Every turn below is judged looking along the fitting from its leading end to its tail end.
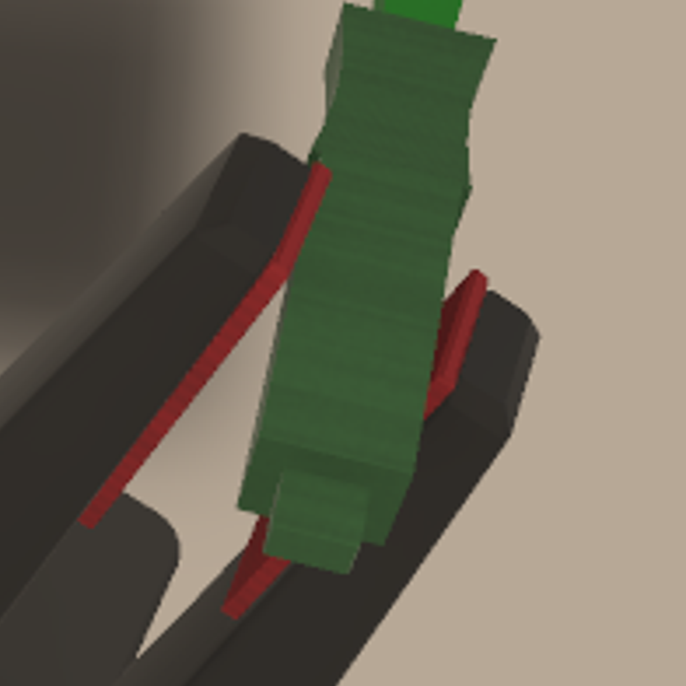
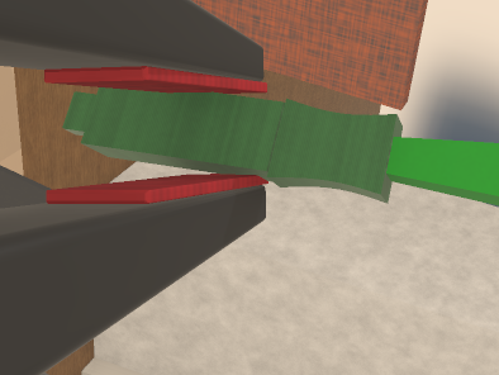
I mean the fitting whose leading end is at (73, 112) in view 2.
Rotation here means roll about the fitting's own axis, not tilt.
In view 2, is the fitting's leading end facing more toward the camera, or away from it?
away
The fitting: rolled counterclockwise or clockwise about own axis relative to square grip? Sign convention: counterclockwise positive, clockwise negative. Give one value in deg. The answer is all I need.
17.4
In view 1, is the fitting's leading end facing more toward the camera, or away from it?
toward
